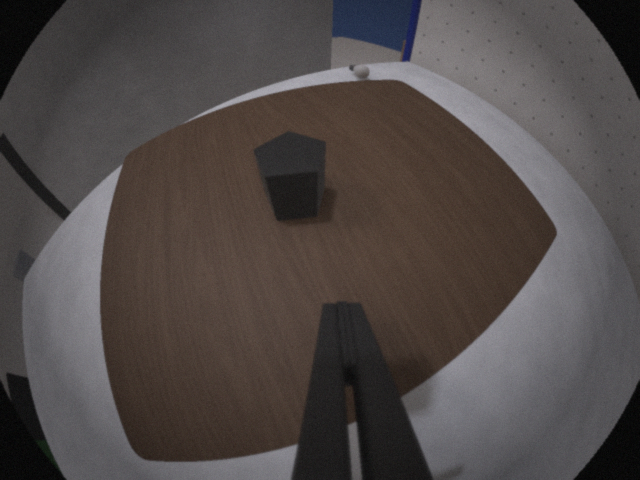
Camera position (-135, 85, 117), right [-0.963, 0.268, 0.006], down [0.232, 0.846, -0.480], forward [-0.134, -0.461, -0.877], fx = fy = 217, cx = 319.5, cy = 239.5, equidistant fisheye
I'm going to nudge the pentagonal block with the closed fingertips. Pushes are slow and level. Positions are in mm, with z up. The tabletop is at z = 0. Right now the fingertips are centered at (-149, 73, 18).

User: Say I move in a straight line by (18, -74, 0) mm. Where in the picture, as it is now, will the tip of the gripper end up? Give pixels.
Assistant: (273, 198)

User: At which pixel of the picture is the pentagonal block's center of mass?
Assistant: (292, 177)

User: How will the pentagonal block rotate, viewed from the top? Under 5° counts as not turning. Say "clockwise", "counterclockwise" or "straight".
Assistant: clockwise

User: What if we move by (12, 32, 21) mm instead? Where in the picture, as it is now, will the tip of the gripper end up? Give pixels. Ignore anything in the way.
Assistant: (339, 398)

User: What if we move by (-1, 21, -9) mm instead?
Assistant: (353, 355)

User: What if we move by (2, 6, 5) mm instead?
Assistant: (341, 325)

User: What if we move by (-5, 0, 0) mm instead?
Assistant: (350, 311)
